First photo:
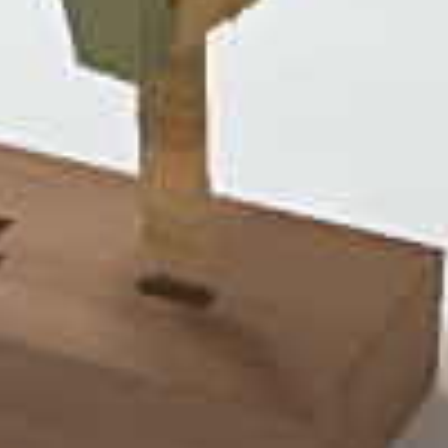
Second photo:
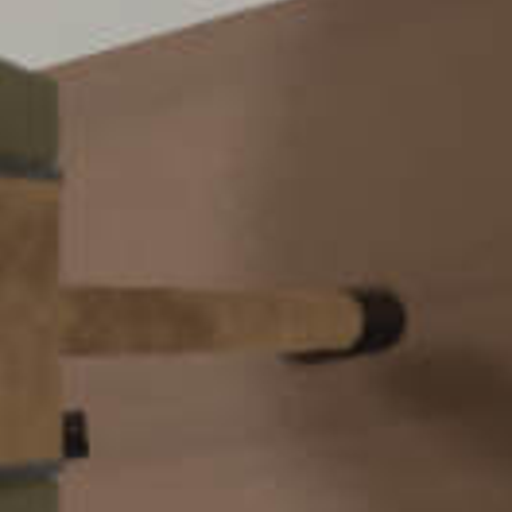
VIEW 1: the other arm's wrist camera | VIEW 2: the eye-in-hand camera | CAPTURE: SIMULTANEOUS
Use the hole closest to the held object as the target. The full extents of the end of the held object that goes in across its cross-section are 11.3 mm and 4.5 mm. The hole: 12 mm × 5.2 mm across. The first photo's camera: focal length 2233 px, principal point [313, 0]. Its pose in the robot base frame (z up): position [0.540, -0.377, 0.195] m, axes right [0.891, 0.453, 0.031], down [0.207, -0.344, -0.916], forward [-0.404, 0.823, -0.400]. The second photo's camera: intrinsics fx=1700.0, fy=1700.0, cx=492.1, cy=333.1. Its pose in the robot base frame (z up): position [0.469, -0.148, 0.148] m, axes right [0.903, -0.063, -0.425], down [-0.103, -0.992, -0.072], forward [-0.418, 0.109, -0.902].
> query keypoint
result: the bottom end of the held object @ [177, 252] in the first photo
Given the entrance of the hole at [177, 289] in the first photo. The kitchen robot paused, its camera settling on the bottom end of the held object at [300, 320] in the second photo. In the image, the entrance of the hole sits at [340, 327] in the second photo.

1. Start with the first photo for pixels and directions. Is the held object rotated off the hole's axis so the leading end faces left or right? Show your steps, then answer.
Leading end at [177, 252]
30 mm back along its center line: [170, 72]
If it were straight, that would be at [178, 65]
The difference has a component of 8.4 px left
At about 7.16 px/mm, that's 8.4 / 7.16 = 1.2 mm
Its back end leans asin(1.2 / 30) = 2° that way, so its leading end points right
Answer: Right

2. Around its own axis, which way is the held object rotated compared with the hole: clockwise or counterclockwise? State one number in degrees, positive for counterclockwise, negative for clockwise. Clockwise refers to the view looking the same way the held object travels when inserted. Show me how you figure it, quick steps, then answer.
Across its leading end, its midline runs from [146, 240] to [208, 263]
Matched to the hole, that would run from [143, 243] to [211, 260]
So it's rolled about 10° clockwise
Answer: -10

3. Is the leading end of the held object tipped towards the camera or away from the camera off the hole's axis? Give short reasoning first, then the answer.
If it were straight, the held object would be seen about 60° from end-on
It's seen about 56° from end-on
Its back end leans 60 - 56 = 4° towards the camera, so its leading end points away from the camera
Answer: Away
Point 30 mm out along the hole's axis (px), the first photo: [178, 106]
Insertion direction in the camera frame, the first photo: [-0.03, 0.92, 0.40]
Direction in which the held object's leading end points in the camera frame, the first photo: [0.00, 0.89, 0.46]
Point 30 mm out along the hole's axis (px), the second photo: [117, 293]
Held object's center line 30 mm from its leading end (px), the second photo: [57, 321]
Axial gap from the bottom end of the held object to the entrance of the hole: 6.4 mm
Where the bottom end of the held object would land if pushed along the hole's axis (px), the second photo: [340, 326]
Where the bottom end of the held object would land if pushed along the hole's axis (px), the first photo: [177, 289]

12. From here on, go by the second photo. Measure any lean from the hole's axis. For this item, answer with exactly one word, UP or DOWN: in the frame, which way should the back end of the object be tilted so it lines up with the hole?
UP
